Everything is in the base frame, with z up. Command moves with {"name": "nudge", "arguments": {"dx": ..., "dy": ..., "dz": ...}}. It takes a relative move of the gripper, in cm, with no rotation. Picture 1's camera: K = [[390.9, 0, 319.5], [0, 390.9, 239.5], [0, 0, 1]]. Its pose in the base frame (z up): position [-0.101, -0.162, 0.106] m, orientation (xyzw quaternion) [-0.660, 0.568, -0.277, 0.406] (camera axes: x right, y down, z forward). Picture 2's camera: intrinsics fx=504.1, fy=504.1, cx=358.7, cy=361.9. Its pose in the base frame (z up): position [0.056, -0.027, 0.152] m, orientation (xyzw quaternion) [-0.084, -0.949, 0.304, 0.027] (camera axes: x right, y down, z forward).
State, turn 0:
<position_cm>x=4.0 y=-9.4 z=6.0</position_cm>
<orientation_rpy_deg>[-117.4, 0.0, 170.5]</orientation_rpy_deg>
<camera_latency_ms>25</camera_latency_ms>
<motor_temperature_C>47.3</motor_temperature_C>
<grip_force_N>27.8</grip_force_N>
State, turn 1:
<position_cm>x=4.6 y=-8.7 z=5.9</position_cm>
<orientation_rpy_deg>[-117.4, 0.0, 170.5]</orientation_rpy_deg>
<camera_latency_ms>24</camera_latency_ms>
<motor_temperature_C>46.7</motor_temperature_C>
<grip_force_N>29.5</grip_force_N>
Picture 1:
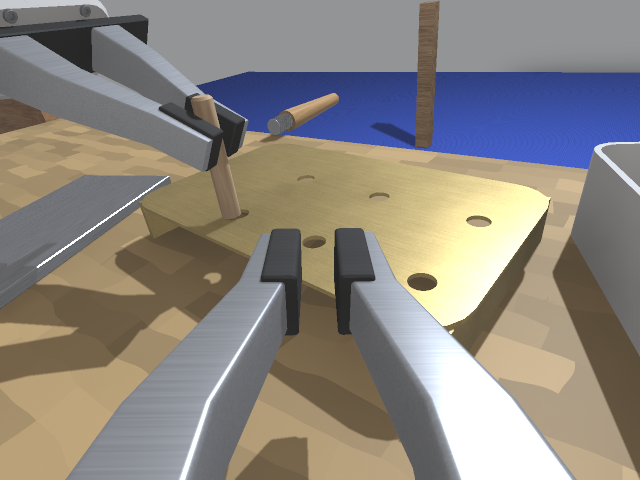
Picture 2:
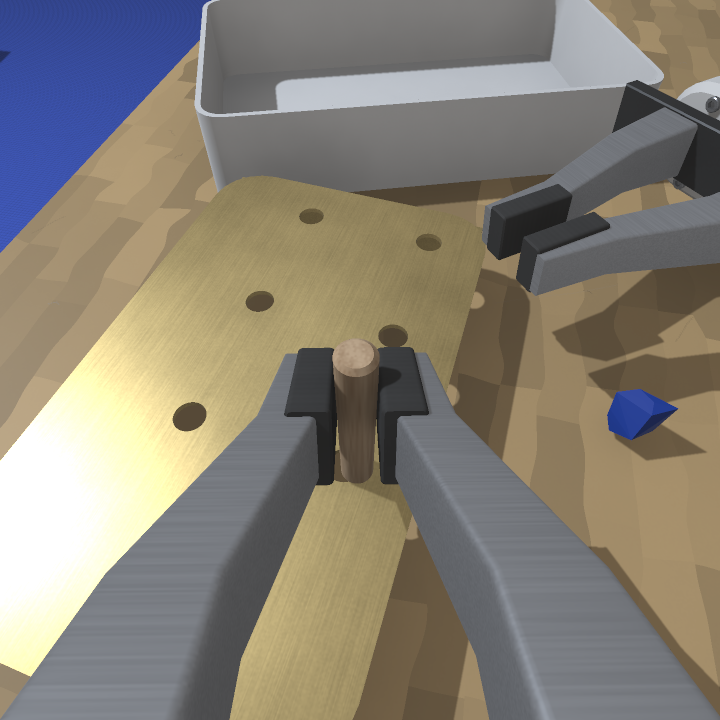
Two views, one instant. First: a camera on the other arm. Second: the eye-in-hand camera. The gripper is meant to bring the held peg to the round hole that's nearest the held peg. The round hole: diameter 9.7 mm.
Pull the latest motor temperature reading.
46.7 C

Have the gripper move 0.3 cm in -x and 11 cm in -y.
{"name": "nudge", "arguments": {"dx": -0.3, "dy": -11.0, "dz": 0.0}}

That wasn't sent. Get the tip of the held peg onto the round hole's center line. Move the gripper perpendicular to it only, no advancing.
{"name": "nudge", "arguments": {"dx": 0.3, "dy": -0.2, "dz": 0.0}}
